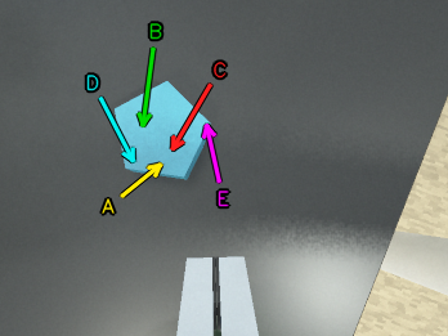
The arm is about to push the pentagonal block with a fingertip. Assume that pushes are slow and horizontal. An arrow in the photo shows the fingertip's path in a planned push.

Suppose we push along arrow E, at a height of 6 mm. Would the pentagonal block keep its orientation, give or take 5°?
No.
